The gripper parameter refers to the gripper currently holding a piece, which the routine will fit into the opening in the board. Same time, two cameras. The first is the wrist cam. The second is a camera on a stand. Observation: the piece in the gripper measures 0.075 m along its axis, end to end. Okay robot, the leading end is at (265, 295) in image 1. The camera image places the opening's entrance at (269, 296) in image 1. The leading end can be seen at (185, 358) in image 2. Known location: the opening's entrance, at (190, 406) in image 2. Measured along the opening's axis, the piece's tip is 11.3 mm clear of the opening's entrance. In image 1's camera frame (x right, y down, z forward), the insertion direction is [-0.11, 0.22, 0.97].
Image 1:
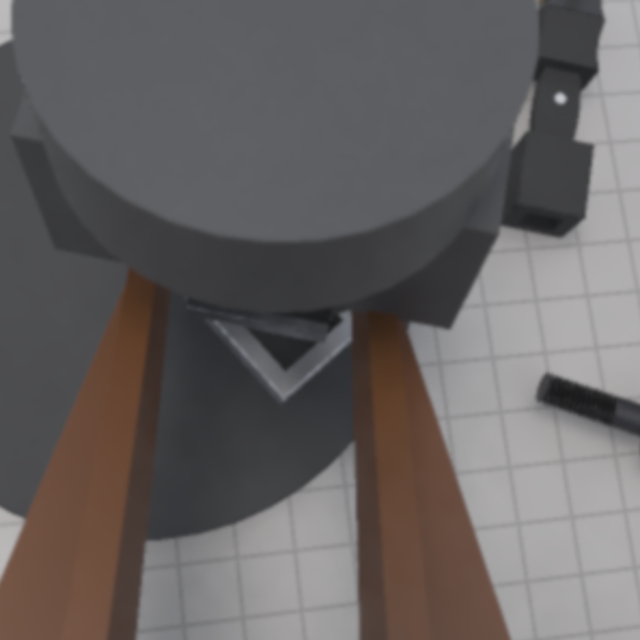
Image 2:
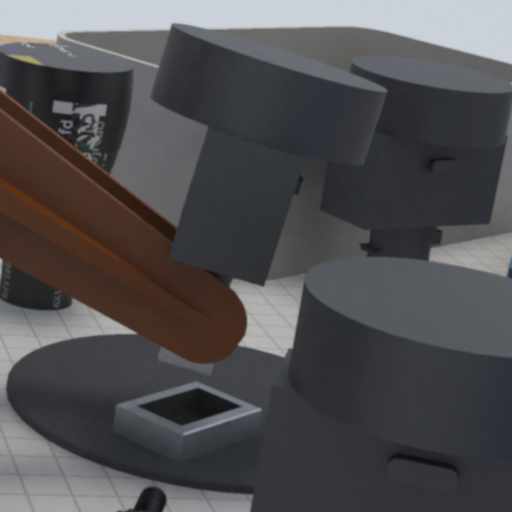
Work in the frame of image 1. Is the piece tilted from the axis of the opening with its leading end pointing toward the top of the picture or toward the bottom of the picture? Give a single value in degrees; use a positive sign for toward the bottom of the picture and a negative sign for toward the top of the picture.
9
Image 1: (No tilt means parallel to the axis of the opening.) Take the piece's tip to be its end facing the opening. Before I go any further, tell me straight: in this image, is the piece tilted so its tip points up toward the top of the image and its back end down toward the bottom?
No
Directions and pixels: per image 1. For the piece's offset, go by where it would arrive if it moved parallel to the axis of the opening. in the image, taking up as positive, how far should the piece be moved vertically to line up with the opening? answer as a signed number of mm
+2.7 mm
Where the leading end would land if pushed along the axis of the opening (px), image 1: (261, 311)
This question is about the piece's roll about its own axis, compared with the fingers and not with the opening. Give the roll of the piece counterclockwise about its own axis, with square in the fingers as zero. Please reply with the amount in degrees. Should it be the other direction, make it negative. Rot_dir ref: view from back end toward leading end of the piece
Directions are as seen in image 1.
-10
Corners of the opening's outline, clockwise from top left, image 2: (136, 405), (198, 387), (242, 406), (181, 426)
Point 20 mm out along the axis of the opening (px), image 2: (202, 327)
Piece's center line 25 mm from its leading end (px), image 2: (216, 260)
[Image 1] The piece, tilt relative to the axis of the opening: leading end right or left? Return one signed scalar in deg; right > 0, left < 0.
3
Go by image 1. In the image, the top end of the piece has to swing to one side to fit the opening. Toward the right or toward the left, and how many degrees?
Toward the right, 3°
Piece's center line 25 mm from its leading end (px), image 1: (268, 228)
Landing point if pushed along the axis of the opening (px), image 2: (178, 402)
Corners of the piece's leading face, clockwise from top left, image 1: (210, 250), (335, 275), (321, 342), (193, 316)
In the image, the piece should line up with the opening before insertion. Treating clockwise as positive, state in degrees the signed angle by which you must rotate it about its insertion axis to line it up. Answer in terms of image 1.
+36°
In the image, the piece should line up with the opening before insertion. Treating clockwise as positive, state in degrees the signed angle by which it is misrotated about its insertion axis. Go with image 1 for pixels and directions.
-36°
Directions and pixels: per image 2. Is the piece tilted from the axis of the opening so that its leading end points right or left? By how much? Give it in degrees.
8 degrees left
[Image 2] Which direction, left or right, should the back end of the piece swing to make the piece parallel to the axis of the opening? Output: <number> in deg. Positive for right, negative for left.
-8
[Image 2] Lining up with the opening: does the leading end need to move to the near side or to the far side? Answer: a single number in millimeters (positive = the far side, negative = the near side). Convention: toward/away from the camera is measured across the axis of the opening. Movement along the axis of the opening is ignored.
-0.9
